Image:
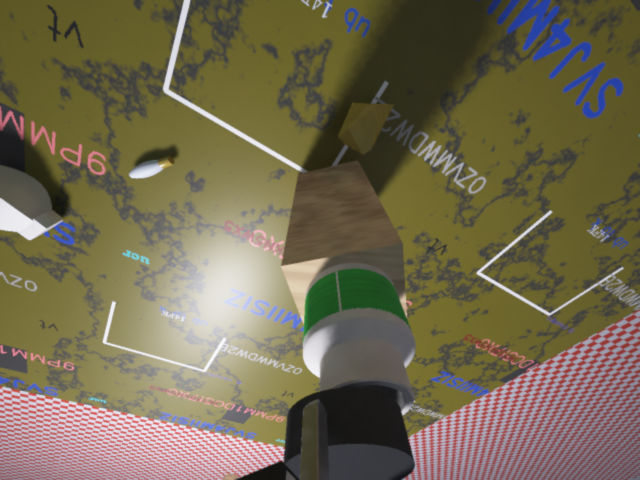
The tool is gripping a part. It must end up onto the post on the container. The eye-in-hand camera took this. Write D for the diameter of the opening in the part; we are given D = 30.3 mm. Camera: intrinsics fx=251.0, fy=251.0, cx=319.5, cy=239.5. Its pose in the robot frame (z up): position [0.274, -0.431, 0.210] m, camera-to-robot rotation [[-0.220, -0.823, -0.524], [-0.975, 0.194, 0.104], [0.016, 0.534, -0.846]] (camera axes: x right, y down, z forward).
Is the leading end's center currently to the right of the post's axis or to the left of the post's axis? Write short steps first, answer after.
Leading end at [343, 417], post at [367, 405]
Gap along the axis ≈ 2.6 mm
Pushed straight on, it lands at [343, 407]
Its miss has a component of 24.1 px to the left
Scale that way ≈ 3.2 px/mm
Offset = 24.1 / 3.2 = 7.5 mm
Final answer: Left
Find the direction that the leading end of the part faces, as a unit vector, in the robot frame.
[0.00, 0.00, -1.00]
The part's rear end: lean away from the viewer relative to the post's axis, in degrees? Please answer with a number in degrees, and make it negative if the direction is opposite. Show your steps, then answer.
If it were straight, the part would be seen about 68° from end-on
It's seen about 68° from end-on
Its rear end leans 68 - 68 = 0°
Final answer: 0
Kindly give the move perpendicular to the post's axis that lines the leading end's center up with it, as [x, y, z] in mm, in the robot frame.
[-0.7, -7.5, 0.0]
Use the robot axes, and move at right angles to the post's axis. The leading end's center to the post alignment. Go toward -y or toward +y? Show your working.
Move to the right ≈ 7.5 mm, along [-0.09, -1.00, 0.00]
Move away from the viewer ≈ 0.1 mm, along [-1.00, 0.09, 0.00]
y: 7.5 × -1.0 + 0.1 × 0.09 = -7.5 mm
Final answer: -y
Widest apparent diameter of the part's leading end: 113 px
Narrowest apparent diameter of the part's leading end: 53 px
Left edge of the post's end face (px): [322, 409]
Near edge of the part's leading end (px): [338, 387]
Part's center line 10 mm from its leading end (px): [347, 458]
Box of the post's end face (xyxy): [322, 381, 412, 425]
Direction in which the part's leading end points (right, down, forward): [-0.02, -0.53, 0.85]
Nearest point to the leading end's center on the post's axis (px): [368, 415]
